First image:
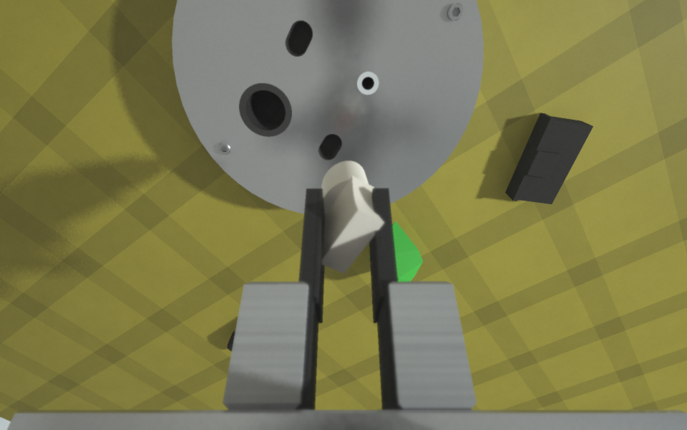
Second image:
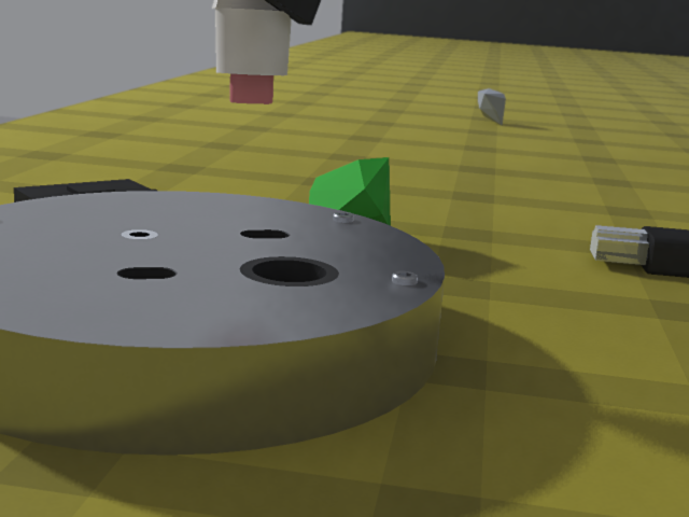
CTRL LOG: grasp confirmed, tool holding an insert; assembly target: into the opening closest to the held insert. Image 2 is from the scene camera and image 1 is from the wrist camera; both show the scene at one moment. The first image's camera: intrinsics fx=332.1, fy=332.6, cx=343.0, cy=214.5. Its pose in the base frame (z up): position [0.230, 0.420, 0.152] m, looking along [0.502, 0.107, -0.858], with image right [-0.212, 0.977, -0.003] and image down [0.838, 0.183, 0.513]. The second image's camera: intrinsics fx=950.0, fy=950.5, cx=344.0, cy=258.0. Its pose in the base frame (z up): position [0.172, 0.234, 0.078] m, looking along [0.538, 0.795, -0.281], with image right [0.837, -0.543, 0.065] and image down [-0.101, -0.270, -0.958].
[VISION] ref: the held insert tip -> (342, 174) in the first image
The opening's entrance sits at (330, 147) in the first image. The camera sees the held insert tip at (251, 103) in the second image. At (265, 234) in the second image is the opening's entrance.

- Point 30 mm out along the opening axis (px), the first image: (326, 177)
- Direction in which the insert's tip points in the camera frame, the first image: [-0.06, -0.54, 0.84]
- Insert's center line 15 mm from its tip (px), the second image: (253, 36)
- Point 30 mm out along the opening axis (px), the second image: (270, 106)
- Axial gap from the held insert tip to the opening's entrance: 30.2 mm
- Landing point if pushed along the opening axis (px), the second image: (246, 229)
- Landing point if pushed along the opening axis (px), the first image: (342, 144)
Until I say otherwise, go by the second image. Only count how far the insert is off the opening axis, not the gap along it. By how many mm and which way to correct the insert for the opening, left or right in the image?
4.4 mm right
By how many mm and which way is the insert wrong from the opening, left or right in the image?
4.4 mm left
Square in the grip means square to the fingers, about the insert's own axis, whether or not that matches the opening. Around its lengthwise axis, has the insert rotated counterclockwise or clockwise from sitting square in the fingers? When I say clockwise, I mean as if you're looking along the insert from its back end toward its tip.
Clockwise
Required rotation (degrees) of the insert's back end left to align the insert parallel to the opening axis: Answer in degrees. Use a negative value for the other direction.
-0.7
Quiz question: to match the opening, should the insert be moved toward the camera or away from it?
Toward it
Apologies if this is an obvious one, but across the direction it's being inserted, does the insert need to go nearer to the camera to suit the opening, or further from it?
nearer
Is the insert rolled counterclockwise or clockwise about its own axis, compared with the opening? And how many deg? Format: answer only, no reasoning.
0.4° clockwise
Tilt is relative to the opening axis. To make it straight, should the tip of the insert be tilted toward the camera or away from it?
The tip should be tilted 3.9° away from the camera.
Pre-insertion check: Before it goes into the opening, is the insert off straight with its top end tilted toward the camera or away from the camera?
Its top end is tilted 3.9° away from the camera.
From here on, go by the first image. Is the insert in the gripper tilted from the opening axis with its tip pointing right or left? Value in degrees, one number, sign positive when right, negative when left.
-3.5
